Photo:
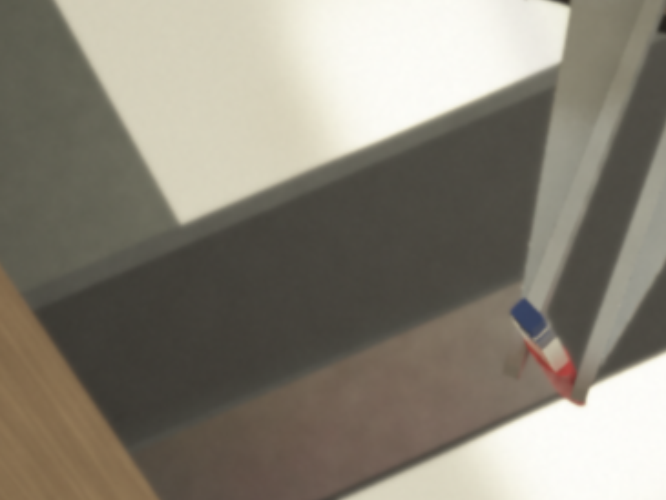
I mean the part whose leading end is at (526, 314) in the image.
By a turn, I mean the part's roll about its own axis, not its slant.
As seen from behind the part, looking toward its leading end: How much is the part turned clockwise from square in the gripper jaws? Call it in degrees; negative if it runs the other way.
-28

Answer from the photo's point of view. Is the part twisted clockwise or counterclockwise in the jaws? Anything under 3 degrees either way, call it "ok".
clockwise

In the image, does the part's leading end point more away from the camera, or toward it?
toward

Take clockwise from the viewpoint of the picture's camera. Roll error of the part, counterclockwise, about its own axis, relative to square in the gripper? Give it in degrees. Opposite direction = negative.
-28

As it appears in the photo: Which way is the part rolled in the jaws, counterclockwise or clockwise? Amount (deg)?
28 degrees clockwise
